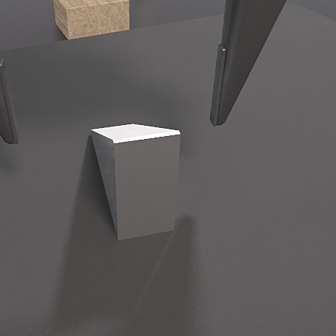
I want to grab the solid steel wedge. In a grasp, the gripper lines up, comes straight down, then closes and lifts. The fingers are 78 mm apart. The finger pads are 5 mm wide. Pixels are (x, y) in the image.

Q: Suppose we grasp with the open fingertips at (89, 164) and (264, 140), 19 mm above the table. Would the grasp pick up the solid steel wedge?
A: Yes
